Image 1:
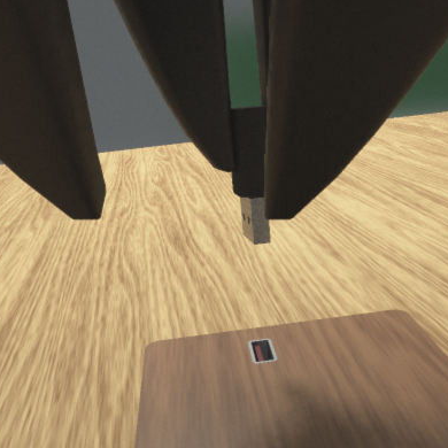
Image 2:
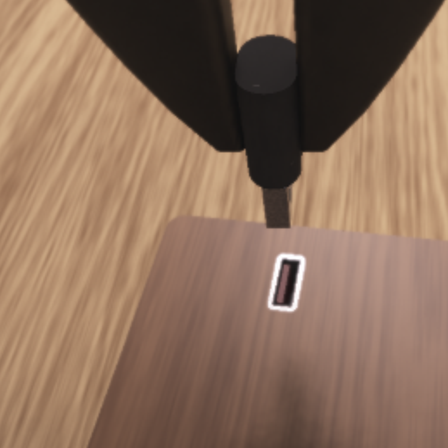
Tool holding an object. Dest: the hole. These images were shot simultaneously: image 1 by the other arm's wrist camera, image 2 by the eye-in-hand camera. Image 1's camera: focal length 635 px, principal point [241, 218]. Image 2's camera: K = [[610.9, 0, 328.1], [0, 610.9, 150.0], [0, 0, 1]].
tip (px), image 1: [256, 239]
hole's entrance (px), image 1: [262, 350]
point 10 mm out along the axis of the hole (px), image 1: [258, 316]
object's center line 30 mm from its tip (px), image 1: [247, 122]
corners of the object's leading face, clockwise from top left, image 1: [242, 235], [259, 233], [271, 242], [253, 245]
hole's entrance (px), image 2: [286, 282]
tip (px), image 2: [280, 203]
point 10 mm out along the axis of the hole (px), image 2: [283, 259]
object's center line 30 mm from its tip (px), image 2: [268, 82]
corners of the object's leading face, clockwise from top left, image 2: [270, 179], [293, 179], [290, 229], [266, 229]
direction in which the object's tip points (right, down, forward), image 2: [0.00, 0.69, 0.73]
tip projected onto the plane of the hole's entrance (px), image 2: [292, 283]
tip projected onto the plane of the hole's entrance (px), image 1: [267, 350]
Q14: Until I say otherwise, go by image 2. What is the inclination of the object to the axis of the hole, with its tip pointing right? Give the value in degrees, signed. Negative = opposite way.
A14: -2
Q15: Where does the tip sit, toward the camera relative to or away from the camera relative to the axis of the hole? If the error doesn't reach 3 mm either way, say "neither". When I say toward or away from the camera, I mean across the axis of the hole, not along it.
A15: neither
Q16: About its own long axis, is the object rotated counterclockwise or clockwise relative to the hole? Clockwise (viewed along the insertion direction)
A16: counterclockwise
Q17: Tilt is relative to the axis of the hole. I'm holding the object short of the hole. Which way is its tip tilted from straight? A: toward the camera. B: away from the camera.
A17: A
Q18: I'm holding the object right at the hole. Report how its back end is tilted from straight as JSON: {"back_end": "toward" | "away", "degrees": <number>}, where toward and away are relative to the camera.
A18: {"back_end": "away", "degrees": 3}
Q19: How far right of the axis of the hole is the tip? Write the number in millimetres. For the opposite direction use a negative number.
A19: 1.2
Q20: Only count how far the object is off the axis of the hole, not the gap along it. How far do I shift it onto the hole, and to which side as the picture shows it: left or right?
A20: 1.2 mm to the left
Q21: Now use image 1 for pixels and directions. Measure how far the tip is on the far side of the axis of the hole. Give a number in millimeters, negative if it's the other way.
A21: -0.1
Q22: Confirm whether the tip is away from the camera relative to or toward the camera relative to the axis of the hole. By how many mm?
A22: toward, 0.1 mm
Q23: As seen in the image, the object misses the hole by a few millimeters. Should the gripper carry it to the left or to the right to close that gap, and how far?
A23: To the left, 1.3 mm
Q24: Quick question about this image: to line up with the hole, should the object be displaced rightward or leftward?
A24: It should be displaced leftward.
